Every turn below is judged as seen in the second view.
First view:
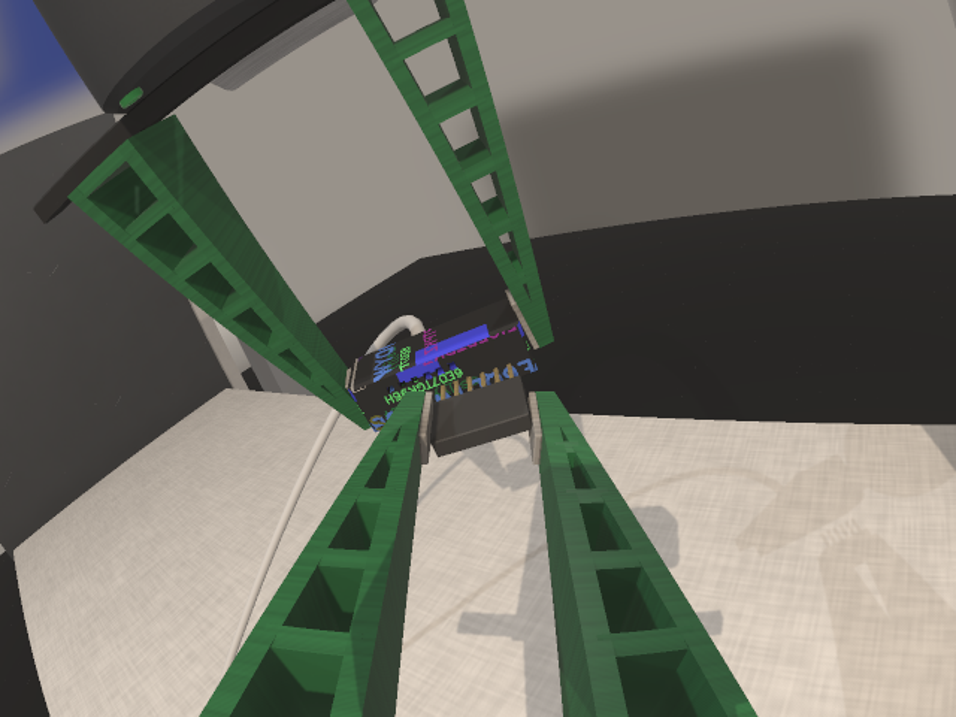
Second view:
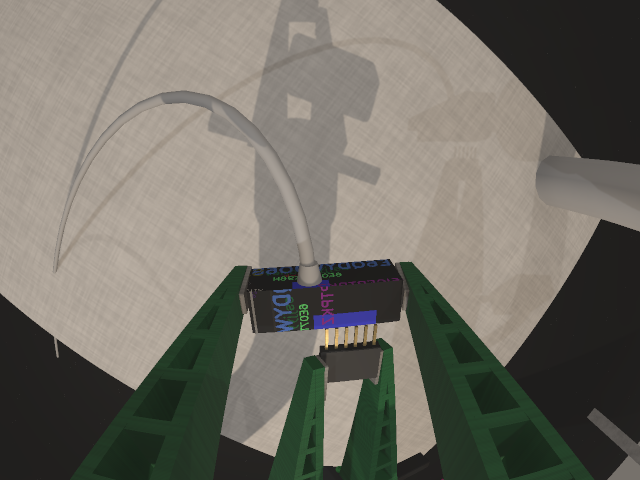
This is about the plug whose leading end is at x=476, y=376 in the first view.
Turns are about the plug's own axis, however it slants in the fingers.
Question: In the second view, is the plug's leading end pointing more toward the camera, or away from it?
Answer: toward
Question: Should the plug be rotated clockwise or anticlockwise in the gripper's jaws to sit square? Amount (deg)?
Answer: anticlockwise, 19°
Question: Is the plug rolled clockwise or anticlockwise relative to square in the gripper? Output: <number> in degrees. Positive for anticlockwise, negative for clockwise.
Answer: -19
